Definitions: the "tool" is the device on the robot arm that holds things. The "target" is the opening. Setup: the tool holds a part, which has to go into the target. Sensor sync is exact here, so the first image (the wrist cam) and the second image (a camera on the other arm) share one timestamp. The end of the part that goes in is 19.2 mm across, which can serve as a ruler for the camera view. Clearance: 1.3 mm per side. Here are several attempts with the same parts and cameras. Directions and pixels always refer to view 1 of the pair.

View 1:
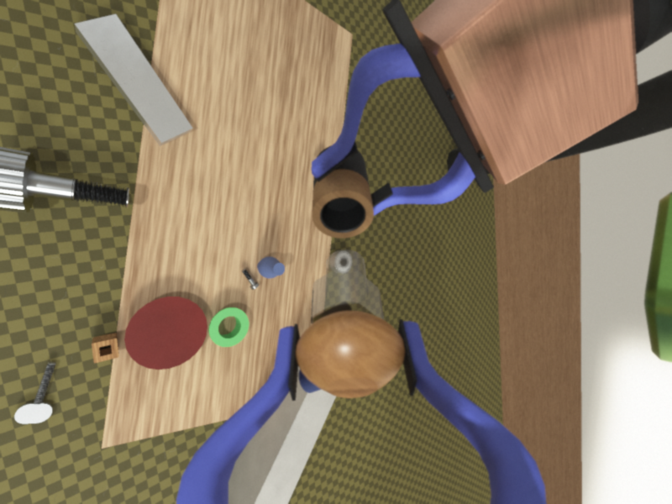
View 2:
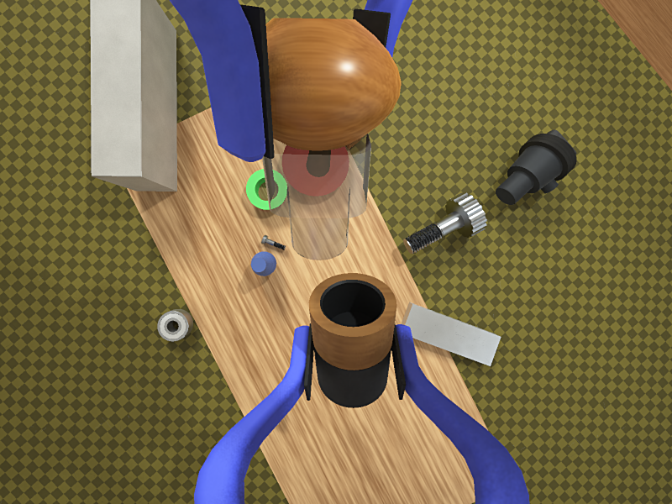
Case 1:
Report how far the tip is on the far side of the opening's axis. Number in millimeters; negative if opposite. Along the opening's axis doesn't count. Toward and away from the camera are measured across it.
13.6

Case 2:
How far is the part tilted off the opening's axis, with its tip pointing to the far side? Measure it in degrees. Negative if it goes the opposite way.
3

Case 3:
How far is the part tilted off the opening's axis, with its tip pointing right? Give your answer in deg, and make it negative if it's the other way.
0

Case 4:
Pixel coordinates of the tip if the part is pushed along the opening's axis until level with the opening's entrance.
(343, 235)

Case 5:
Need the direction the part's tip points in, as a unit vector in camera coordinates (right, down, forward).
[-0.02, -0.70, 0.72]

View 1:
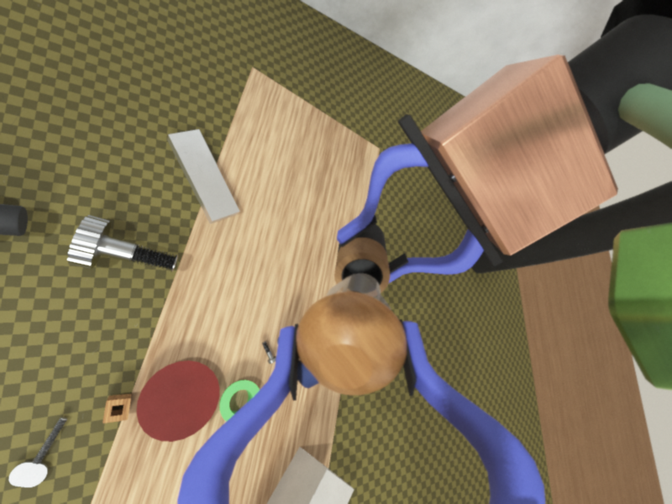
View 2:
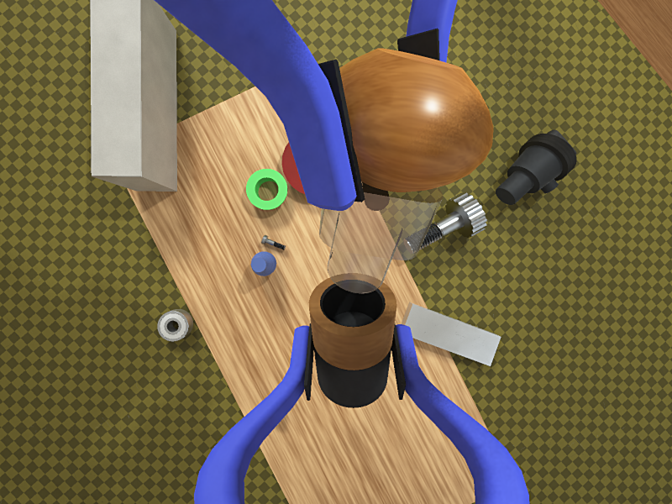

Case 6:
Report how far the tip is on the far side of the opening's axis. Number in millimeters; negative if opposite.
-1.0

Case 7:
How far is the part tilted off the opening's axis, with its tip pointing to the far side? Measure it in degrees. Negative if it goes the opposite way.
11

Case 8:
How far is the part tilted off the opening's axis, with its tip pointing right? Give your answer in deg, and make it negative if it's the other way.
5

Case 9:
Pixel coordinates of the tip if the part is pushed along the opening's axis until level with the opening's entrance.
(362, 275)

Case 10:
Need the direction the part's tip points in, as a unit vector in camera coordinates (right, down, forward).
[0.17, -0.31, 0.94]

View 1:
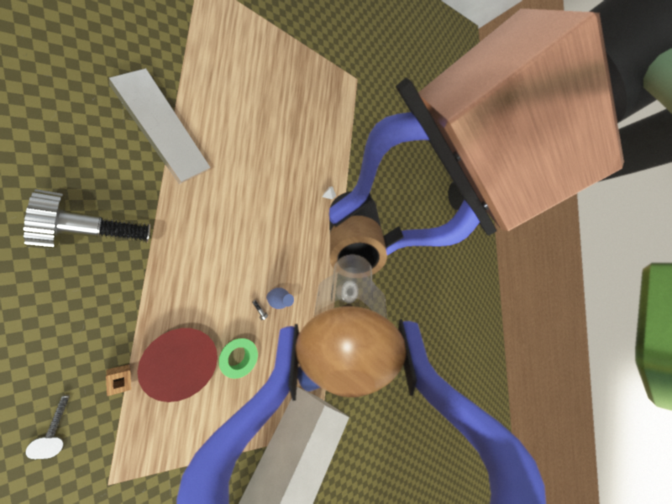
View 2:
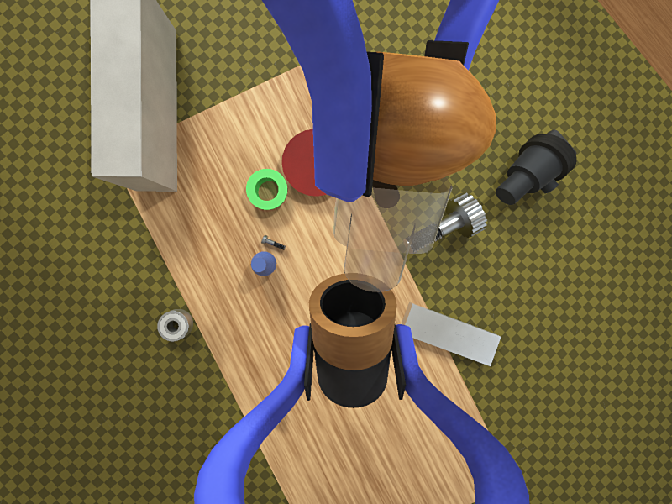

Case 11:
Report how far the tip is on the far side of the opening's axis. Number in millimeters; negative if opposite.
-5.5

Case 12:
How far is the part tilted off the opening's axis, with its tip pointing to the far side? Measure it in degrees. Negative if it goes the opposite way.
5

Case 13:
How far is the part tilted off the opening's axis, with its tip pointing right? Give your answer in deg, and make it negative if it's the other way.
4

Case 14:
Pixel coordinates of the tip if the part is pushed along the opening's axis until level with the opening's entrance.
(351, 252)

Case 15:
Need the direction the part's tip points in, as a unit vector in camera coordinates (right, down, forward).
[0.06, -0.61, 0.79]
